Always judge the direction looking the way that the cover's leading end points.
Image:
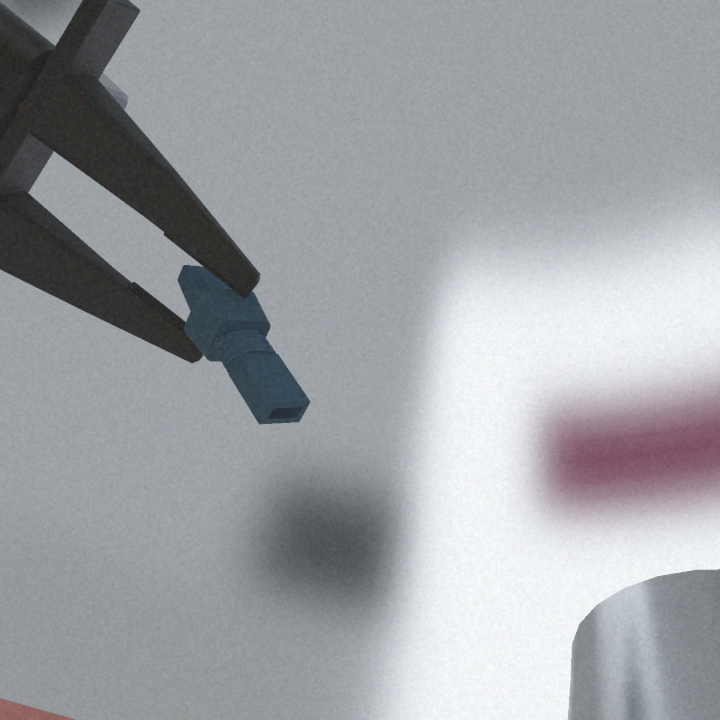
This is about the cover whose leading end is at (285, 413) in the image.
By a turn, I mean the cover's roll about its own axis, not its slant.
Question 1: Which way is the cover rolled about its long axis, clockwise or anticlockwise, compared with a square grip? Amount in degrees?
clockwise, 15°
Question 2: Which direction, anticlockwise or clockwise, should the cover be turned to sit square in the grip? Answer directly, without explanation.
anticlockwise
